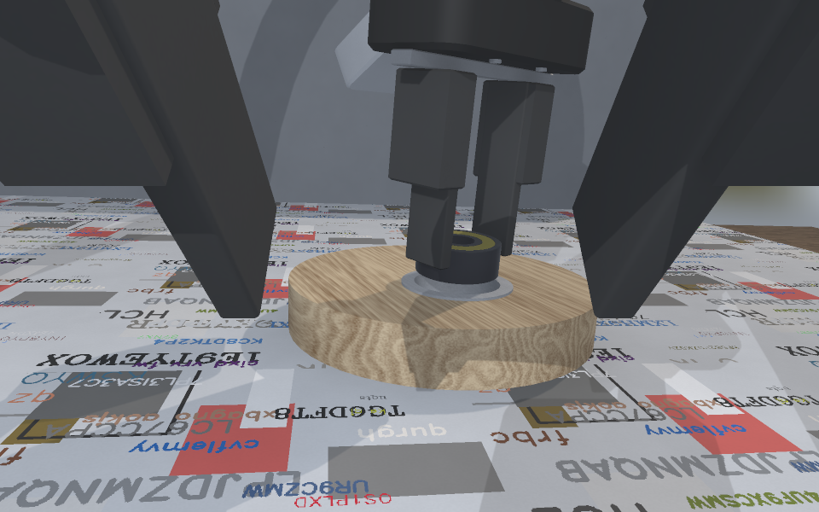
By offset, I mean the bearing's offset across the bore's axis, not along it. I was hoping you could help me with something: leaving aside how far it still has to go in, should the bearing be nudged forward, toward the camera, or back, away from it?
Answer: forward
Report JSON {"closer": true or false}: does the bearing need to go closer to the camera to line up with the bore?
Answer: {"closer": true}
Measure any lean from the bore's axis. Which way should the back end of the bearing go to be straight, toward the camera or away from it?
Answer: Away from the camera, by 4°.
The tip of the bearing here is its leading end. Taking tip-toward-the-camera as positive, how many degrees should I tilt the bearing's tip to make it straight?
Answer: 4 degrees
